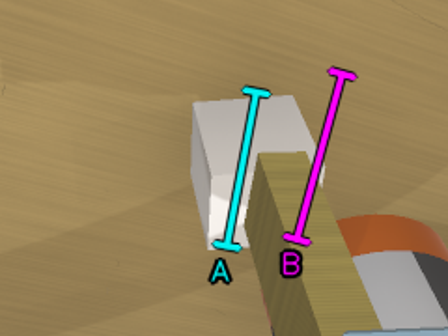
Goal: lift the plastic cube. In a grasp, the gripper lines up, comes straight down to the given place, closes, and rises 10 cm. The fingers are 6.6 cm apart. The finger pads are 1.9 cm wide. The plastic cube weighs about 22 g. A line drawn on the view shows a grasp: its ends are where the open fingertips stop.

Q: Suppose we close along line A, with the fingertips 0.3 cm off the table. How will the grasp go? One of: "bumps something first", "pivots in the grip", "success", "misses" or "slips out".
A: success
